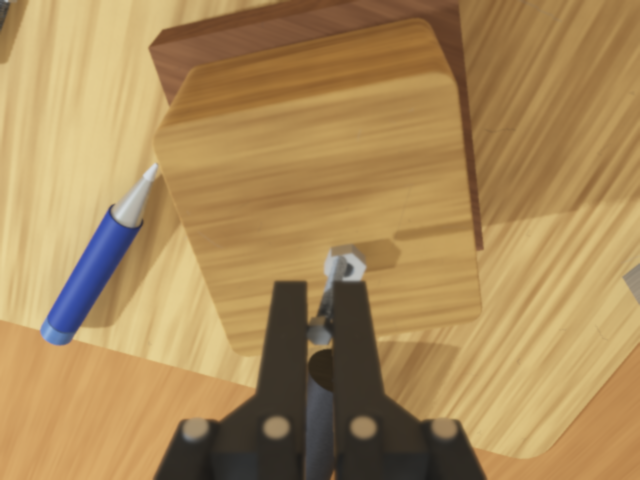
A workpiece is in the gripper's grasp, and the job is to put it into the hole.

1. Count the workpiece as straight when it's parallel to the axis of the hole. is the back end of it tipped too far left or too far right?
left

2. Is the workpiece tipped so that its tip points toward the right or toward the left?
Its tip points toward the right.

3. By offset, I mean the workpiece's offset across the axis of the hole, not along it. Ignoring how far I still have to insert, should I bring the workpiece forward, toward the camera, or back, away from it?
I should bring it back.

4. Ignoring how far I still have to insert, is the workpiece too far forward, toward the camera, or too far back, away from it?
It's too far forward.

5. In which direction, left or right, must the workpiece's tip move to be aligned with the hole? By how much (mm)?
Right, 1.2 mm

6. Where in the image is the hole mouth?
x=345, y=270

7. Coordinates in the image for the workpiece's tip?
x=340, y=260

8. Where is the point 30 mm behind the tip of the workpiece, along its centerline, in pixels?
x=319, y=331

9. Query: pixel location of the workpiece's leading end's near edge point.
x=340, y=255

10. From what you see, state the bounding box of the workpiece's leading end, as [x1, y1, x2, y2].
[333, 254, 347, 266]

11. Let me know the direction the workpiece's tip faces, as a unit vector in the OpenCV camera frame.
[0.19, -0.54, 0.82]

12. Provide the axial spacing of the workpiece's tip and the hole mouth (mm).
3.3 mm

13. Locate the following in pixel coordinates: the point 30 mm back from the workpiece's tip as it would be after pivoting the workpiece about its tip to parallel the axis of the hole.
x=341, y=332

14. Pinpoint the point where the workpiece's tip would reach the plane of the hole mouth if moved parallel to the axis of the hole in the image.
x=340, y=254
